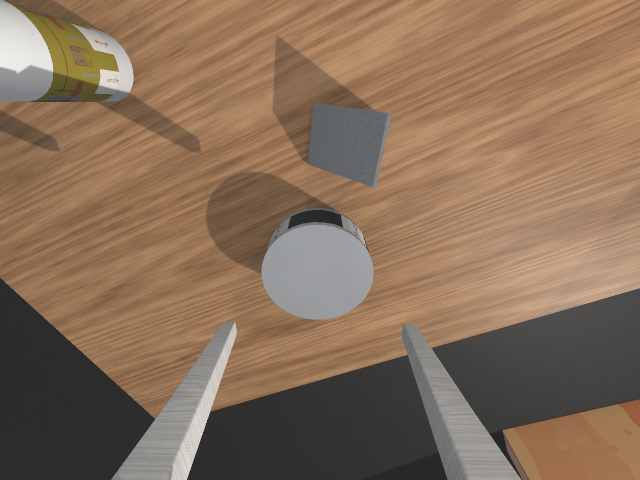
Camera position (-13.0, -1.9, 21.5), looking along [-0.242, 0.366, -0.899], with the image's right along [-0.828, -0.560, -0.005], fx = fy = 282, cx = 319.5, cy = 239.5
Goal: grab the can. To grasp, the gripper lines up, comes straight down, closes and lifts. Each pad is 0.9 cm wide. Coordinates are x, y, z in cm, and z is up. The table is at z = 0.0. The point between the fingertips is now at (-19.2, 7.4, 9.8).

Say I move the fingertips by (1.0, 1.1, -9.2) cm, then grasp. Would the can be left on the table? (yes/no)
yes

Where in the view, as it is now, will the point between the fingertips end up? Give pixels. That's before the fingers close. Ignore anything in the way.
(303, 253)

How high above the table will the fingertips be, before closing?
0.6 cm

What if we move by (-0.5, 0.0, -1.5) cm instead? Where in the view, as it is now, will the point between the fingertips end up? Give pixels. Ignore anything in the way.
(326, 314)

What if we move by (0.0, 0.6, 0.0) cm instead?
(313, 335)
